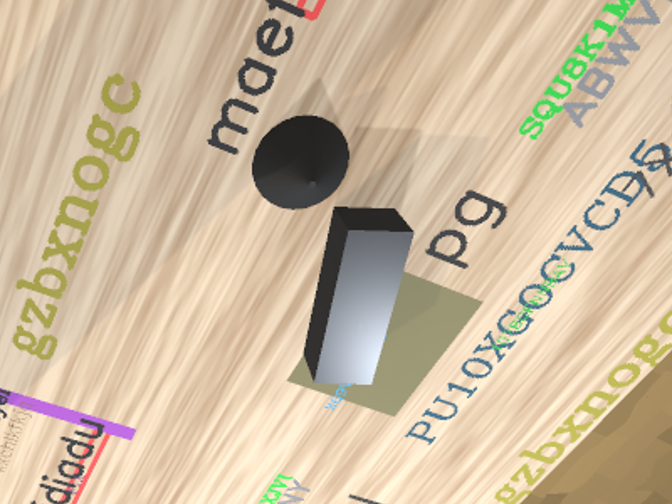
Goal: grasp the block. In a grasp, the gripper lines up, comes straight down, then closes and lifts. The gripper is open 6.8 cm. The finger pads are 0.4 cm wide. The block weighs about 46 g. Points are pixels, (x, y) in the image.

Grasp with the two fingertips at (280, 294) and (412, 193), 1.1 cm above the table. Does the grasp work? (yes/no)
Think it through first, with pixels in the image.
Way in: clear.
The fingers overlap it by 1.3 cm from their tips.
They meet a corner or a slope.
That's too steep for friction to hold.
Answer: no
